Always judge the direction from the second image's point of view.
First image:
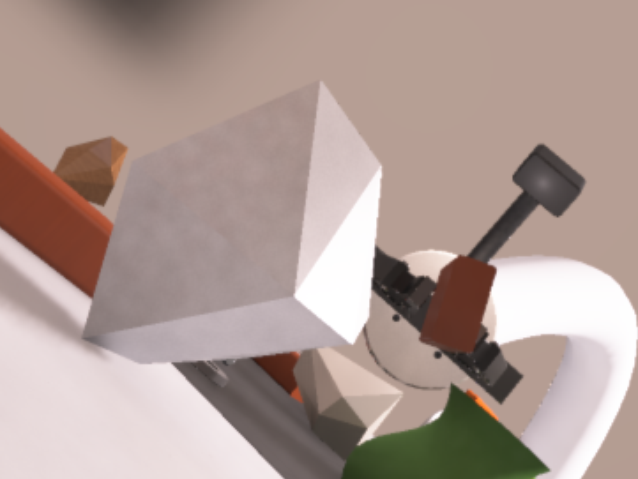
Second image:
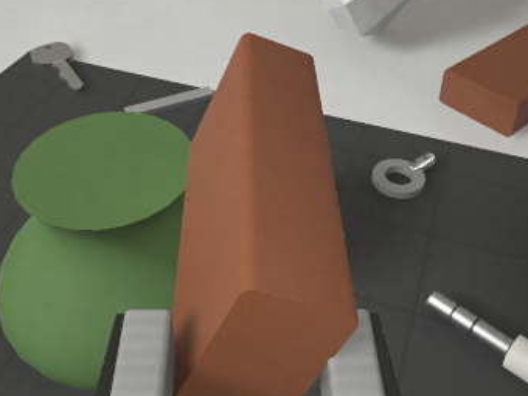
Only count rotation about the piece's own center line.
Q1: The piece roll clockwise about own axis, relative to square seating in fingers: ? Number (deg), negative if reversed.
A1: 23
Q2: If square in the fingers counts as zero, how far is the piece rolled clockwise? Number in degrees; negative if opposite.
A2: 23
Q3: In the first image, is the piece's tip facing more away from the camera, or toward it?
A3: toward
